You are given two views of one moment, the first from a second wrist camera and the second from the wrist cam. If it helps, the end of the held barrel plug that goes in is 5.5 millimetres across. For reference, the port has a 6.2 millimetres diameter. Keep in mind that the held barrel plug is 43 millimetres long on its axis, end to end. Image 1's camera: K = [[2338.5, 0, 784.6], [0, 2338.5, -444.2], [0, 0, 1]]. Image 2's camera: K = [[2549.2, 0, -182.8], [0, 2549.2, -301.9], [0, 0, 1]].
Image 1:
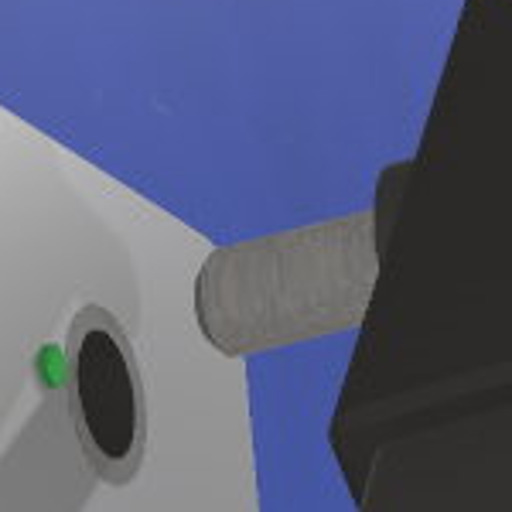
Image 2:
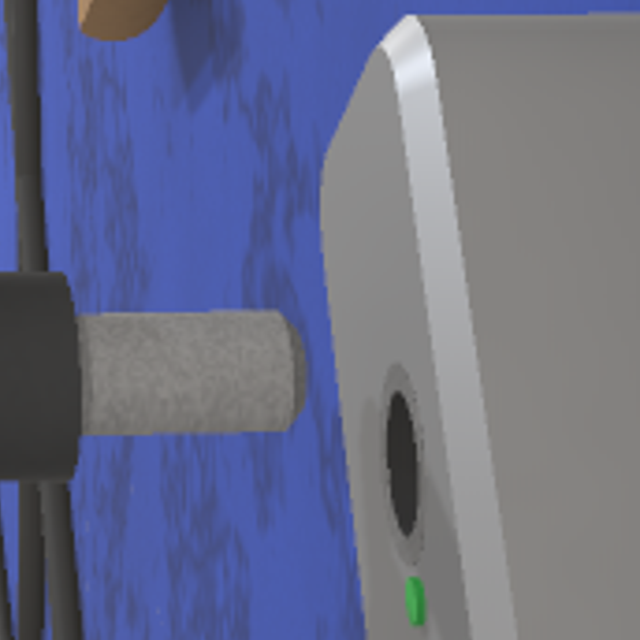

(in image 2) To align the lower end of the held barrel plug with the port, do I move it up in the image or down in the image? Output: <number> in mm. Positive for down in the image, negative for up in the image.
4.1

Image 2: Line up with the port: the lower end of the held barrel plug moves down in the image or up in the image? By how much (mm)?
Down, 4.1 mm

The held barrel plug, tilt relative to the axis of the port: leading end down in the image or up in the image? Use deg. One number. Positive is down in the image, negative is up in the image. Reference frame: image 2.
-1

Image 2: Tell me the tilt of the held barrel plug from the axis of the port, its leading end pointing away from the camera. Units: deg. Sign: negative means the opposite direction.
4

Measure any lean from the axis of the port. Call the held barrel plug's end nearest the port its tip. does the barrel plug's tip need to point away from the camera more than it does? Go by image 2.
no

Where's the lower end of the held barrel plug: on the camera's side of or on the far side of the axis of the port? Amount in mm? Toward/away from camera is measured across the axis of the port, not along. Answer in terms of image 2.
Far side, 6.2 mm

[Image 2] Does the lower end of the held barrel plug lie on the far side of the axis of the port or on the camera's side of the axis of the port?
Far side
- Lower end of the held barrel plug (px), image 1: (210, 306)
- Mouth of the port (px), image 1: (106, 393)
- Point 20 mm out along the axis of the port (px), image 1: (494, 277)
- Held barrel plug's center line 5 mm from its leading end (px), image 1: (300, 284)
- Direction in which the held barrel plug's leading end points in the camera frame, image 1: [-0.95, 0.27, 0.12]
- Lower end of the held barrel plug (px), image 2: (296, 370)
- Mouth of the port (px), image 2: (402, 463)
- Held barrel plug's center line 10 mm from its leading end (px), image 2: (85, 374)
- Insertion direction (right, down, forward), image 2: [1.00, 0.00, 0.01]
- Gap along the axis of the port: 3.3 mm
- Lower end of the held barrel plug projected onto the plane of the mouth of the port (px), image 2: (367, 370)
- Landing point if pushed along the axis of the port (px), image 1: (150, 324)

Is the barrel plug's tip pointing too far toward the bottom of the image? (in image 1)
No

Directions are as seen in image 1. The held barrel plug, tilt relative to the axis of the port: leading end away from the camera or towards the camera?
Away
